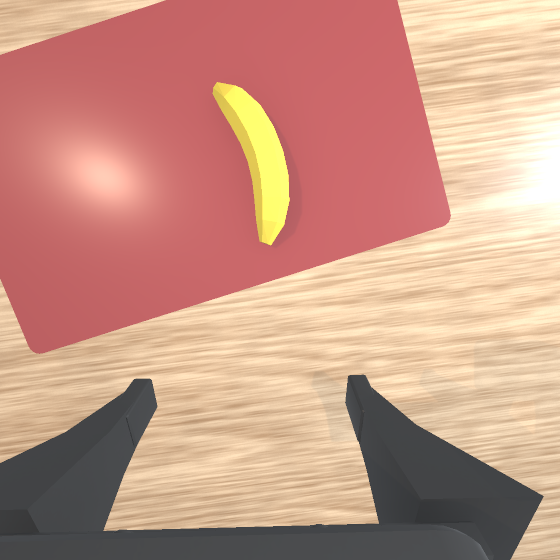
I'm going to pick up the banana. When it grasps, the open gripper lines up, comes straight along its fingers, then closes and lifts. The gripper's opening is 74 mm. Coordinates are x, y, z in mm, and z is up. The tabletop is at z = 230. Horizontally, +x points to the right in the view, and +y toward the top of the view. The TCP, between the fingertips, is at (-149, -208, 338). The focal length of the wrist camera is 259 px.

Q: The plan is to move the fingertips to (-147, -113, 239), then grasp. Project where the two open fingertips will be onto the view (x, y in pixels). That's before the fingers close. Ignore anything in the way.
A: (214, 199) and (315, 198)

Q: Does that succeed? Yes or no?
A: Yes
